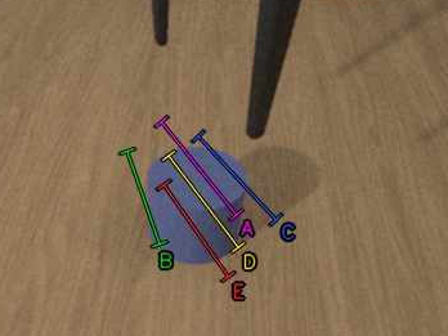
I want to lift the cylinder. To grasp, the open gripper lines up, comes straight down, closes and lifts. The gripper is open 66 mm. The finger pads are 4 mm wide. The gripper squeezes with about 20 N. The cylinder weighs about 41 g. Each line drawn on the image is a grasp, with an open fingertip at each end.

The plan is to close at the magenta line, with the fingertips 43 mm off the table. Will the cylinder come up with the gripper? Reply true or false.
false
